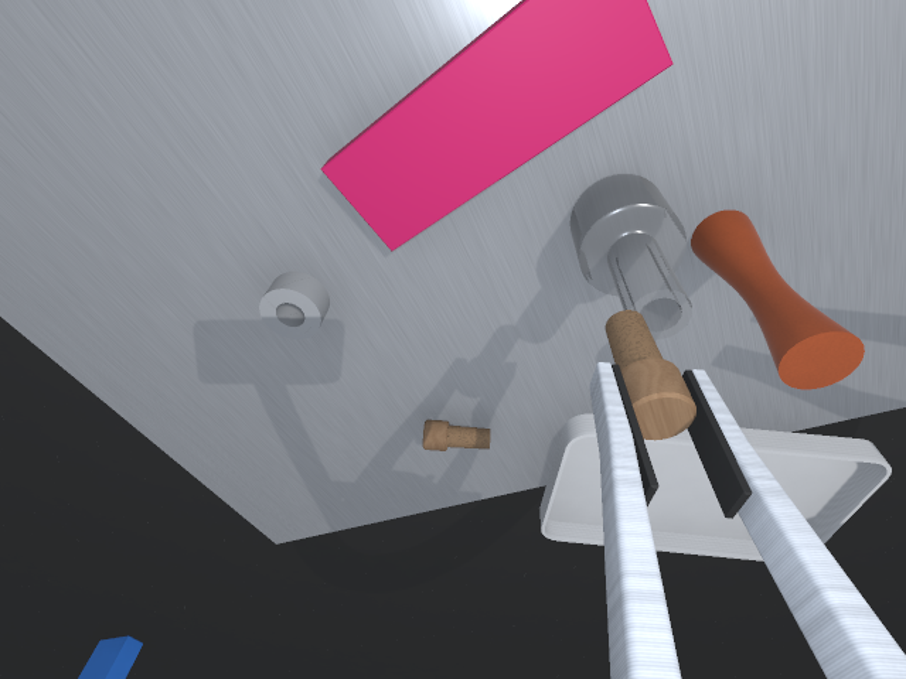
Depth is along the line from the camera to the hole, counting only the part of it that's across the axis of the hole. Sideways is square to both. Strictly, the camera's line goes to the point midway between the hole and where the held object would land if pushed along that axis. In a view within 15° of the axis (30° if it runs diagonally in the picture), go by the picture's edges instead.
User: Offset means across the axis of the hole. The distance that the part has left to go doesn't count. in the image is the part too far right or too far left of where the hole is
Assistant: too far left
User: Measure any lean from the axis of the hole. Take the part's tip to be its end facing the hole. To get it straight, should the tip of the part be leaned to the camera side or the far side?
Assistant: Lean it 2° to the far side.
